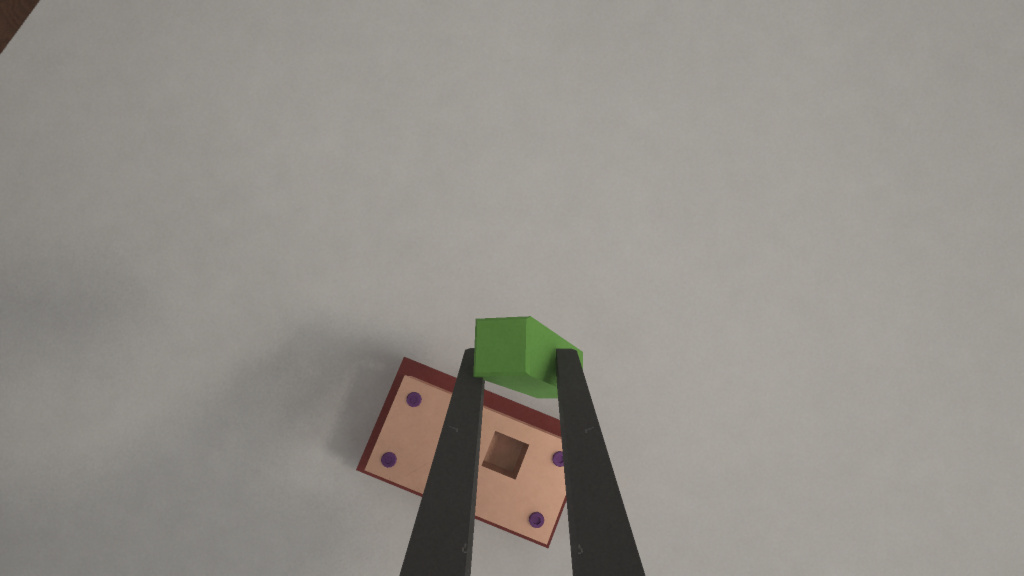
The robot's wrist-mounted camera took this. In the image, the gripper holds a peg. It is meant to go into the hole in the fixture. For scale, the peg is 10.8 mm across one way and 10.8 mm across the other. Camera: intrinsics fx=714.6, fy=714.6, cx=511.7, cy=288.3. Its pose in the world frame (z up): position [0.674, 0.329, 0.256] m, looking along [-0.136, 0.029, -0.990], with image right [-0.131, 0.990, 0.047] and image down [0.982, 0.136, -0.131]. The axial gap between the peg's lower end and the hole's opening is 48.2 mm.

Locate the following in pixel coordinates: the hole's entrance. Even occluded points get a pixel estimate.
(505, 455)
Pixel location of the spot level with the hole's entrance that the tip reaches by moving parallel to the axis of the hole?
(543, 377)
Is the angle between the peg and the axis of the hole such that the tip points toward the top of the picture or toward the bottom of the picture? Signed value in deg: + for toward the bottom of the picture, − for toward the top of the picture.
7
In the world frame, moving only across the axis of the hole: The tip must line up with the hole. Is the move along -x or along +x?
+x
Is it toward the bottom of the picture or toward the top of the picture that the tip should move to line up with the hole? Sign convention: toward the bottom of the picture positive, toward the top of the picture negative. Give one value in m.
0.0230
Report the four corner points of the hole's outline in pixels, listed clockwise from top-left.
(495, 430), (529, 444), (515, 479), (481, 465)
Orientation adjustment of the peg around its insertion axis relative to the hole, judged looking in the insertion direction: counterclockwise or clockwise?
clockwise
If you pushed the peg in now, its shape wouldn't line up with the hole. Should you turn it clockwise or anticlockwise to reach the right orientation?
Turn it clockwise.
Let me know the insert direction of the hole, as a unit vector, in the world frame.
[0.00, 0.00, -1.00]
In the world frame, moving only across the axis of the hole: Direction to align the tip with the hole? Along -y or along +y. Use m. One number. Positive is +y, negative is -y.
-0.0083
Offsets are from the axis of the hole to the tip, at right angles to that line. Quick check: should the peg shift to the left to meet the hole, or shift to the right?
It should shift to the left.
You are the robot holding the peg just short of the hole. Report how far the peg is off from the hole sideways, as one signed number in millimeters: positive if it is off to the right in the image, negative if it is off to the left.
+11.4 mm
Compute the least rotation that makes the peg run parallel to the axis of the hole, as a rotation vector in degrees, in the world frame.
[-22, 4, 0]
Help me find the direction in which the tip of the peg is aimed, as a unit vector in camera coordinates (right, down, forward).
[0.32, 0.24, 0.92]
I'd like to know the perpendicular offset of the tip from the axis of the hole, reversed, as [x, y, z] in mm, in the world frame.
[24.3, -8.3, 0.0]
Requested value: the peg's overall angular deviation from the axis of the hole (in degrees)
23
